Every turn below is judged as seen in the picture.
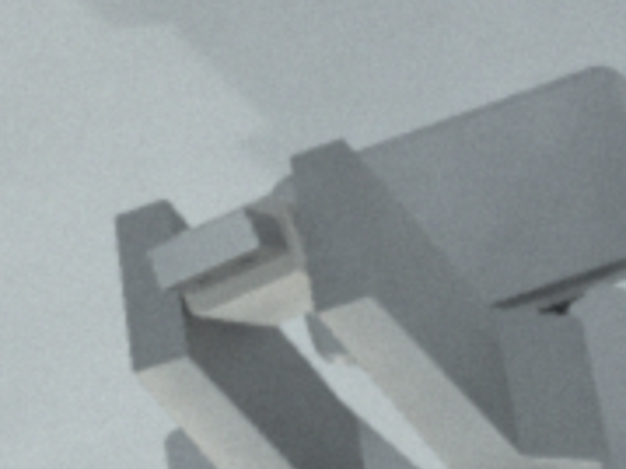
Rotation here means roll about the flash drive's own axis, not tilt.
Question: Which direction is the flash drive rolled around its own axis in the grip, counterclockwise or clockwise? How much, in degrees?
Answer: counterclockwise, 6°
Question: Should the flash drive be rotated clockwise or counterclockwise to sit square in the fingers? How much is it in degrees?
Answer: clockwise, 6°
